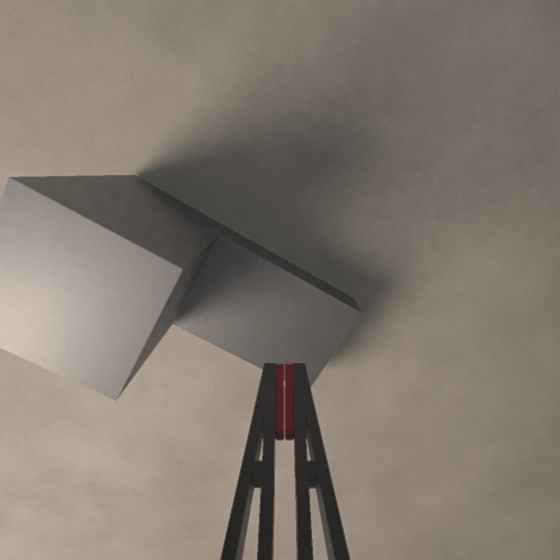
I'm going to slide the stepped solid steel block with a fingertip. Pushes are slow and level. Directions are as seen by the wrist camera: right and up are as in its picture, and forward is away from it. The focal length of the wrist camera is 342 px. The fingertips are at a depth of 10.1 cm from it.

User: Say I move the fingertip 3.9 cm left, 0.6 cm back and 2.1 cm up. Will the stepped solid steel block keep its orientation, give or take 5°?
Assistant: Yes.
